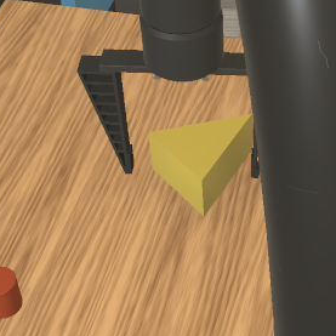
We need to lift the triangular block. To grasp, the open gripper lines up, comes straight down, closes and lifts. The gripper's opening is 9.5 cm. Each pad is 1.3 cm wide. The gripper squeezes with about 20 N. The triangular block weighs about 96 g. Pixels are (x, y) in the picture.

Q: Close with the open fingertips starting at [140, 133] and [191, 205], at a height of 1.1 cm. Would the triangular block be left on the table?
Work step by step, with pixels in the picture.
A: Way in: a finger hits the triangular block at [196, 176].
Answer: Yes
